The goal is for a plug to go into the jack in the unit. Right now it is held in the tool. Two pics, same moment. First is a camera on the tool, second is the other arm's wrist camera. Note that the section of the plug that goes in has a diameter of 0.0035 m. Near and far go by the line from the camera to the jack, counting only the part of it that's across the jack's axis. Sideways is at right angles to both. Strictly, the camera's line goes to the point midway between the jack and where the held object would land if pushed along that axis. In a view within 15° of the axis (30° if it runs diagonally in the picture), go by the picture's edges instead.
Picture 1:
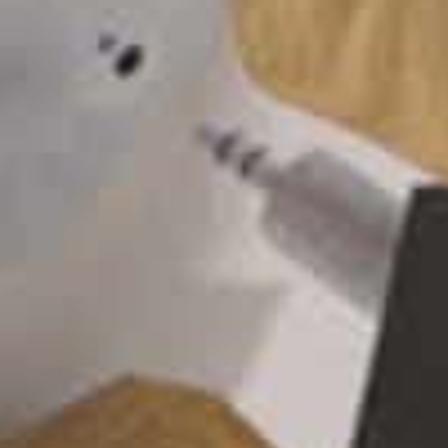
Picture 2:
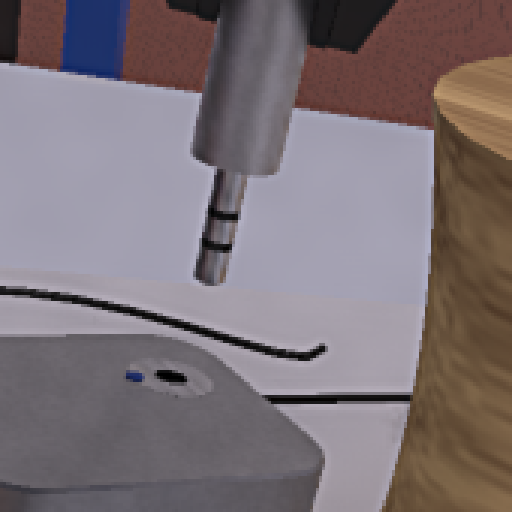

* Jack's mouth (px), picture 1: (129, 61)
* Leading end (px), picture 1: (202, 128)
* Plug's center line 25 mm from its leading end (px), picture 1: (383, 255)
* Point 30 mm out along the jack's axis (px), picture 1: (331, 202)
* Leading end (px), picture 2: (208, 282)
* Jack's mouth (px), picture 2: (170, 377)
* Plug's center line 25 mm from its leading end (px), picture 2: (256, 58)
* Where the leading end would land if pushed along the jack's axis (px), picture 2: (185, 382)
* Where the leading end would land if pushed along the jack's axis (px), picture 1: (127, 75)
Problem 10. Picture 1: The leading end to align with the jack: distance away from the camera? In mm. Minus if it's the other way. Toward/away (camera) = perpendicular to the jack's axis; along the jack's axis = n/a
-1
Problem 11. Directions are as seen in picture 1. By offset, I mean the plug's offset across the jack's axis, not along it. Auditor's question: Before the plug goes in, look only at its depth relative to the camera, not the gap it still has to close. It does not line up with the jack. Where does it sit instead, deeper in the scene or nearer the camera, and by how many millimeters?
Deeper in the scene, 1 mm
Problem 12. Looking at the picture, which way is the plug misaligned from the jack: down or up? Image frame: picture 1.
Down
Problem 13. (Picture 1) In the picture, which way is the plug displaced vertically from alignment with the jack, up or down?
Down
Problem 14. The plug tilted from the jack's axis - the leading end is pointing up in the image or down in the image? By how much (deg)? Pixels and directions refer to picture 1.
0 degrees
